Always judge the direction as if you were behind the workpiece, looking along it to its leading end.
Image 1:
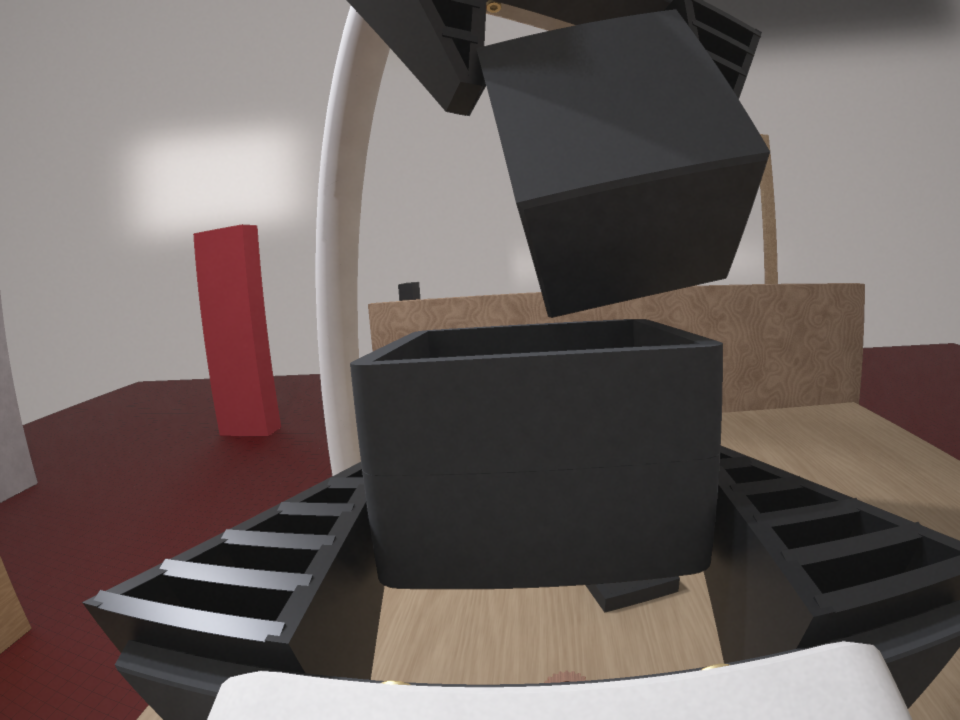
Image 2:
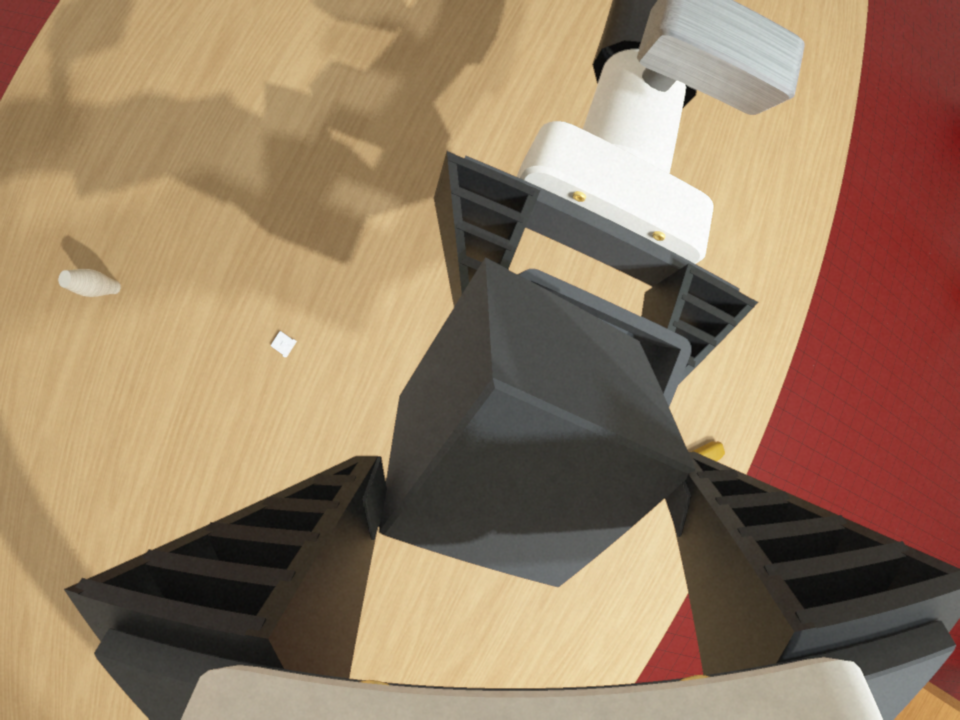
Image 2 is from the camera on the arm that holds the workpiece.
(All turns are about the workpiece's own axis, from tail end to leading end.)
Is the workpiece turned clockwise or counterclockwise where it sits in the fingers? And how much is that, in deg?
32.7 degrees clockwise
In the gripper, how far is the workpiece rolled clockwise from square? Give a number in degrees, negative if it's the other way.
32.7
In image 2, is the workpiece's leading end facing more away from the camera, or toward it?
away
